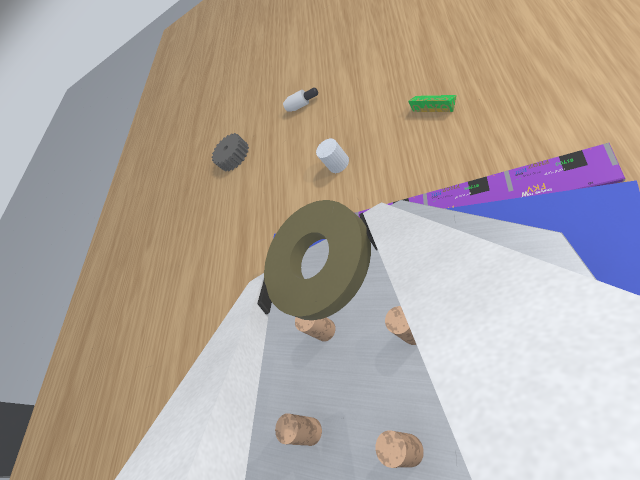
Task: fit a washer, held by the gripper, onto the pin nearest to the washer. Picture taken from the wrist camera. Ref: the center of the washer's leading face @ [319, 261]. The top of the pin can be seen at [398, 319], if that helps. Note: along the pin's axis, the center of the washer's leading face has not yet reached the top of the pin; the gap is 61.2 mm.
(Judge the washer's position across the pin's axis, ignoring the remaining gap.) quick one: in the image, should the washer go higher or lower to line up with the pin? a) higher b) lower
a
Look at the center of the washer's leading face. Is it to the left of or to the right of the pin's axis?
right
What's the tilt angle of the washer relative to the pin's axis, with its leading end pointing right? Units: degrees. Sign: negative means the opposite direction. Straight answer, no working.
6
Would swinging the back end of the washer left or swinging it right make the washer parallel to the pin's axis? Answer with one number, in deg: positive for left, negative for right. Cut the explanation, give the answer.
-6
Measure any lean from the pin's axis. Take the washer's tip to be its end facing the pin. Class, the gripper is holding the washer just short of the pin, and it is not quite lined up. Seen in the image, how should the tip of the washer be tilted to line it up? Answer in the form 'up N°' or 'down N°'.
down 3°
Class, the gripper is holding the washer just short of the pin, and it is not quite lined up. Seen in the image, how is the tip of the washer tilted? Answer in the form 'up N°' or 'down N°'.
up 3°
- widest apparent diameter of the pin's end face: 28 px
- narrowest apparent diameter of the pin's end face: 26 px
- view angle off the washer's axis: 43°
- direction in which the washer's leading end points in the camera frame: [0.59, 0.38, 0.71]
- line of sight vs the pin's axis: 26°
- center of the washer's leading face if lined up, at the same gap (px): [317, 257]
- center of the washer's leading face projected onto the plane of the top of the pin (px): [400, 322]
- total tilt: 6°
